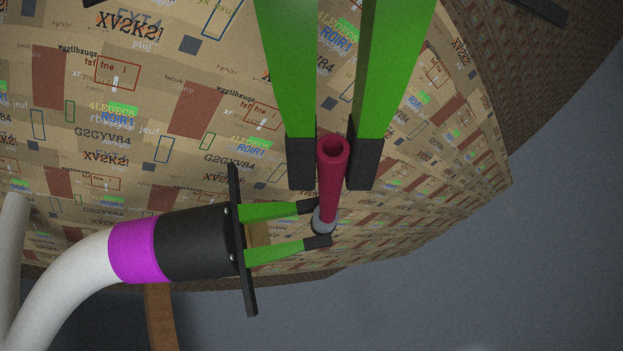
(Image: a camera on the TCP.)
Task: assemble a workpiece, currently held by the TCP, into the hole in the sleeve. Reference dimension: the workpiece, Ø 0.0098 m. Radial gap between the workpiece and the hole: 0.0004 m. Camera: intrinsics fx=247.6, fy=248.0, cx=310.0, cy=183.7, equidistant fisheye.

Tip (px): (327, 216)
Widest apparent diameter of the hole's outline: 15 px
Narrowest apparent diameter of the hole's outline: 15 px
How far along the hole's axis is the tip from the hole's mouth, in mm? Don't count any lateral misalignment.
Hard to tell from nearly end-on: probably 2 to 20 mm. A side view would help.
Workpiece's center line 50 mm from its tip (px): (329, 191)
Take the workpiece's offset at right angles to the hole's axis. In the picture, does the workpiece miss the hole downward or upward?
It misses downward in the picture.
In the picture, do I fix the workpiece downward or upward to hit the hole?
Fix it upward in the picture.
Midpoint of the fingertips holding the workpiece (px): (329, 175)
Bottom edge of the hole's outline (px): (326, 222)
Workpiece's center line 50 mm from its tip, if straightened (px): (336, 190)
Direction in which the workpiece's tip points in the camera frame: [0.05, 0.34, 0.94]
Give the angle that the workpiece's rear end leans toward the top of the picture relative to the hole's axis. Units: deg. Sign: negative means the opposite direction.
0
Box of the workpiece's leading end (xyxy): [319, 208, 335, 223]
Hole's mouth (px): (325, 215)
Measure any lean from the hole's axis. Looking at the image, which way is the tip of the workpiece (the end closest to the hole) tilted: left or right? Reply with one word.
right
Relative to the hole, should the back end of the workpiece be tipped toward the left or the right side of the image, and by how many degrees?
Toward the right side, 3 degrees
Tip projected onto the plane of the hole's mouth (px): (325, 220)
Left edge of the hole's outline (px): (318, 215)
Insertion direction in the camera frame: [-0.01, 0.34, 0.94]
